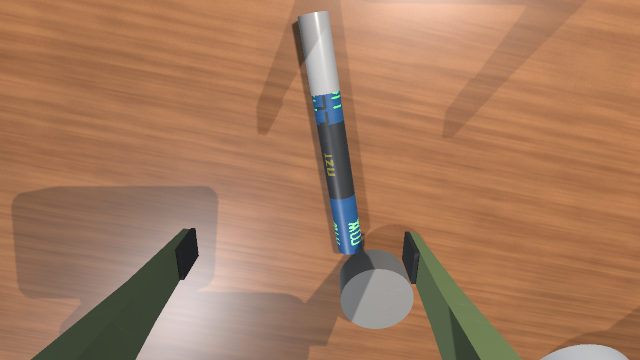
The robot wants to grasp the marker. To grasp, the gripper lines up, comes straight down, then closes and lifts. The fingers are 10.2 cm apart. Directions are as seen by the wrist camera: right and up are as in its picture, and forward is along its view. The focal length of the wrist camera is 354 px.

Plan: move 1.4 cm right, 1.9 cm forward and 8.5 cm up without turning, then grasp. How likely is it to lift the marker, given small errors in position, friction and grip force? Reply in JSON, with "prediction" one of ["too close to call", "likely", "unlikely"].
{"prediction": "too close to call"}

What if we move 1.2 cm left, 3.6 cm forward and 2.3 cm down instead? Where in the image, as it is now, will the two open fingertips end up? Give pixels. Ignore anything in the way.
[198, 269] and [369, 272]

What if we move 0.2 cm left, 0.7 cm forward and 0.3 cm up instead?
[197, 233] and [395, 236]
